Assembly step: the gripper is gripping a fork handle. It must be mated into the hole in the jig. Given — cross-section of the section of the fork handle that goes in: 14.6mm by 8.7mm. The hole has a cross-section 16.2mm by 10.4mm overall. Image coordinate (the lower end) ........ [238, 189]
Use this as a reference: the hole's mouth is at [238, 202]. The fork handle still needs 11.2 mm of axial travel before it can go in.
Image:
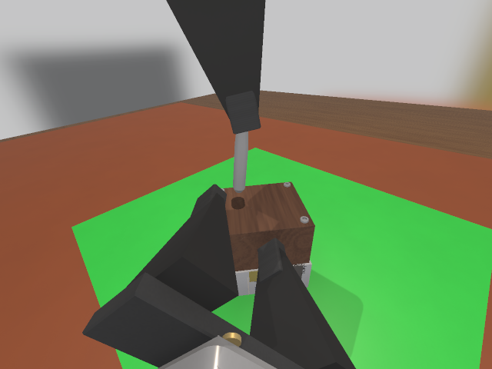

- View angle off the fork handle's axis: 56°
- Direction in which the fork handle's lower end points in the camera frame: [-0.07, 0.84, 0.53]
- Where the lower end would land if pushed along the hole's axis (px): [239, 201]
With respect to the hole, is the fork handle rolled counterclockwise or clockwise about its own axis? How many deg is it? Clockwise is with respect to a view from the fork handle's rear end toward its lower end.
1° clockwise
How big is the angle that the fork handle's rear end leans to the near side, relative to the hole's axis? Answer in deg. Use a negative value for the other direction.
1
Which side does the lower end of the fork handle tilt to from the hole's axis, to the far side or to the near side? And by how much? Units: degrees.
1° to the far side
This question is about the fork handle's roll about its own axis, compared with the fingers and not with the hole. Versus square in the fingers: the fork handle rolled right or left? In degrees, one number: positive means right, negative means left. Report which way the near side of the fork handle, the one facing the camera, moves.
0
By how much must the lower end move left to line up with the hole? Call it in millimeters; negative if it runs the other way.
1.4
